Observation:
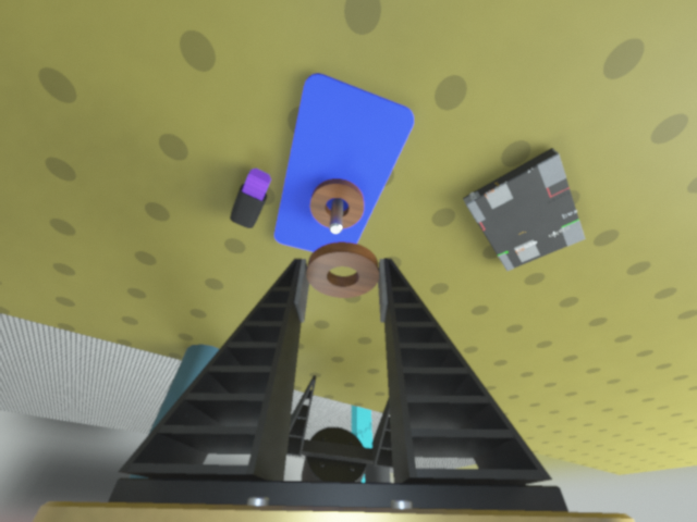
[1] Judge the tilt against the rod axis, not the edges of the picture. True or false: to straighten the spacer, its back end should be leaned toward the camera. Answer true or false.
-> true

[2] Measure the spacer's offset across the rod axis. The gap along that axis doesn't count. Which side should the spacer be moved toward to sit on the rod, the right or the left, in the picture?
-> left

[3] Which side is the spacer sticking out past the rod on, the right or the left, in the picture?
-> right

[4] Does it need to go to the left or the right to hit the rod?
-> left

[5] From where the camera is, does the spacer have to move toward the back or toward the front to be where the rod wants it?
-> back

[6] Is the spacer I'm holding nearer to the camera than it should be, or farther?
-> It's nearer than it should be.

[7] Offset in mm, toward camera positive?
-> 3.6 mm
